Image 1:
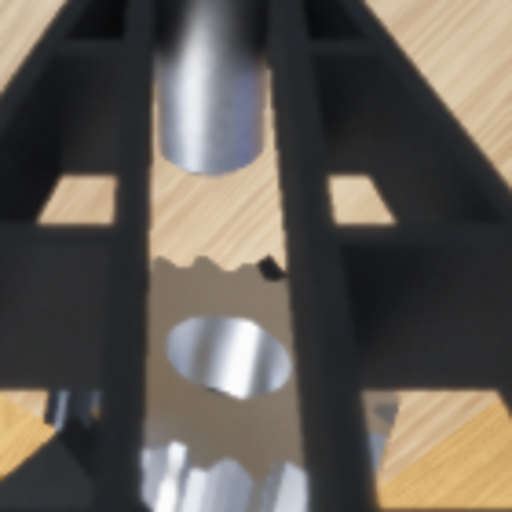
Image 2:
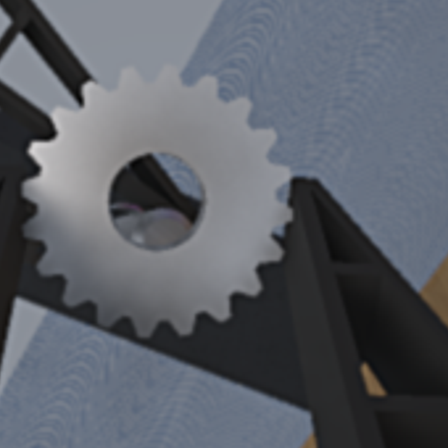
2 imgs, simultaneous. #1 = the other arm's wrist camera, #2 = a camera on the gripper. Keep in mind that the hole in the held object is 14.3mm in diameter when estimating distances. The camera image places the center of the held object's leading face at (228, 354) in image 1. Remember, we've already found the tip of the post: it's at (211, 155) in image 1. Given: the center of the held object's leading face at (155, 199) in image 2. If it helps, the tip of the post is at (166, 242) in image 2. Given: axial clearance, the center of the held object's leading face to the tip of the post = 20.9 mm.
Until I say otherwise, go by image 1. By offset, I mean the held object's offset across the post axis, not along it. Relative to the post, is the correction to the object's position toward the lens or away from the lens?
Away from the lens
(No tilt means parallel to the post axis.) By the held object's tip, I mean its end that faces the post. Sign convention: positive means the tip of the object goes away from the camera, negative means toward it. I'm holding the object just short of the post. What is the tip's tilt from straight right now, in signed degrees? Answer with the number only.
6
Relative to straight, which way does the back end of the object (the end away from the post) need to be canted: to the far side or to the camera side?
Far side
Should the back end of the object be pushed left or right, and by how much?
Right, 10°
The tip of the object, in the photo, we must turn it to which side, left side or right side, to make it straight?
left
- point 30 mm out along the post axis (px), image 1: (210, 361)
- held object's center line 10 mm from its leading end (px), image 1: (212, 426)
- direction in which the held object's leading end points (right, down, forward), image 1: [0.17, -0.93, -0.34]
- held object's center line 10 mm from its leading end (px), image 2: (156, 201)
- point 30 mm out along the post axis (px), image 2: (209, 240)
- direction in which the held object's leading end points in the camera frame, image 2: [-0.02, -0.05, 1.00]
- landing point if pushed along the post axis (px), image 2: (131, 205)
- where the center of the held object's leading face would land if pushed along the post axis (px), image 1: (230, 202)
